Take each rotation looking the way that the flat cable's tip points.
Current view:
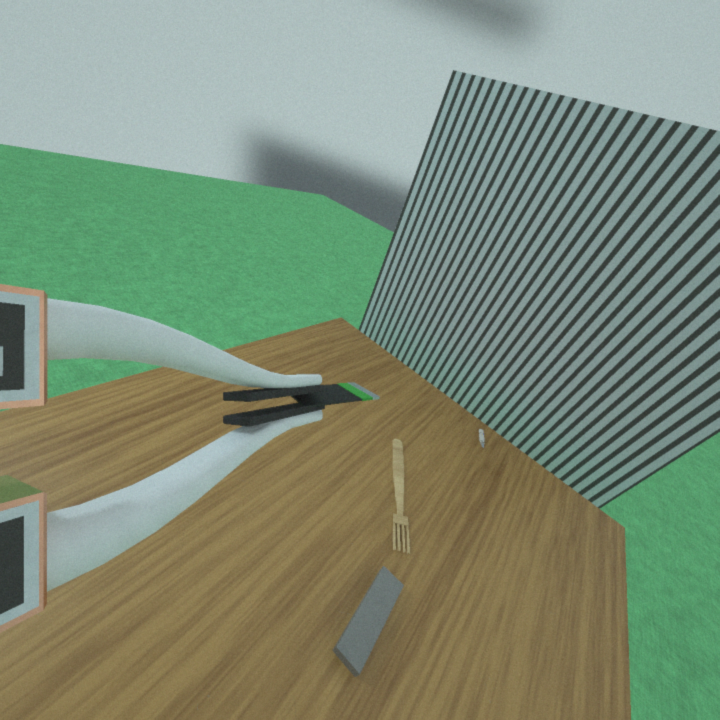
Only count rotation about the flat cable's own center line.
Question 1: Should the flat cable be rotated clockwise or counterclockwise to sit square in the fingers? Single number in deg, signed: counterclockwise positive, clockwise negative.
19

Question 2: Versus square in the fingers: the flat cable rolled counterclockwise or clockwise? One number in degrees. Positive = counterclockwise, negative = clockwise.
-19
